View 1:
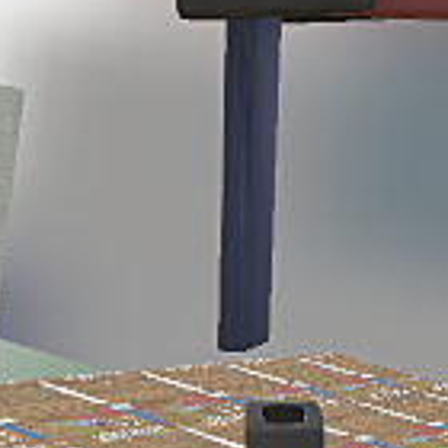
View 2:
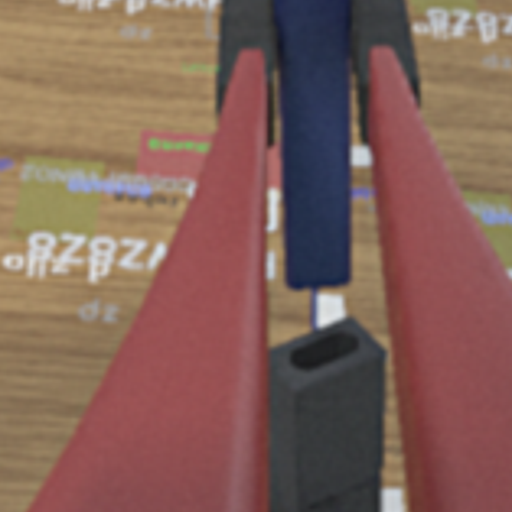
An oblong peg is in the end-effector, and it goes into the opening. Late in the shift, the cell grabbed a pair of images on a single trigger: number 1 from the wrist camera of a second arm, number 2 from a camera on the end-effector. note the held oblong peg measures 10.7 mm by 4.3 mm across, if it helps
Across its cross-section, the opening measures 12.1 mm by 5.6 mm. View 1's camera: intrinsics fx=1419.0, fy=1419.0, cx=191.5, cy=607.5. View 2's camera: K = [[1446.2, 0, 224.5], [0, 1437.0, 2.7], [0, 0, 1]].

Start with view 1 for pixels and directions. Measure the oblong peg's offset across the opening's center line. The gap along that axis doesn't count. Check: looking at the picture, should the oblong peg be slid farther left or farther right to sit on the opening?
Farther right

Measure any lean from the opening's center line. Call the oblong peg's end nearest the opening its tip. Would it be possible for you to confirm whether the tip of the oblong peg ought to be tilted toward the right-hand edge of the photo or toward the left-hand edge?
It ought to be tilted toward the right-hand edge.

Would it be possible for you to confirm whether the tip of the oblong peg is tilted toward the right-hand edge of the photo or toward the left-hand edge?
It is tilted toward the left-hand edge.

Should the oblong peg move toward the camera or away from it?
toward

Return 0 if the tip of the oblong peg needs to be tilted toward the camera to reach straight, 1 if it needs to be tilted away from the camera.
0

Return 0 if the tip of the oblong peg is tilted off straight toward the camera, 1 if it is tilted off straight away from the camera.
1

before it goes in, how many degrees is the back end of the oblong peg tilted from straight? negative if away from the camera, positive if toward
+2°
